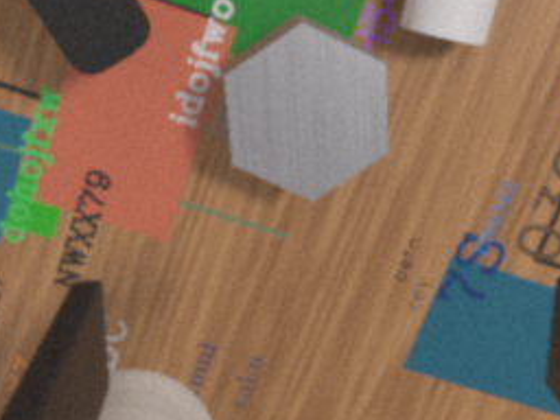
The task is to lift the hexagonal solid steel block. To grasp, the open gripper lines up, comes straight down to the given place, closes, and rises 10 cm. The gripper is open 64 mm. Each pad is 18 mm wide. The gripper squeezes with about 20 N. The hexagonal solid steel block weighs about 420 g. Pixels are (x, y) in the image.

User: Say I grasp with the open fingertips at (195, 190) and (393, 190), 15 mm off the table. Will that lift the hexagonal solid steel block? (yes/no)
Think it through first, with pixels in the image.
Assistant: Way in: clear.
The fingers overlap it by 13 mm from their tips.
They meet a corner or a slope.
That's too steep for friction to hold.
Answer: no
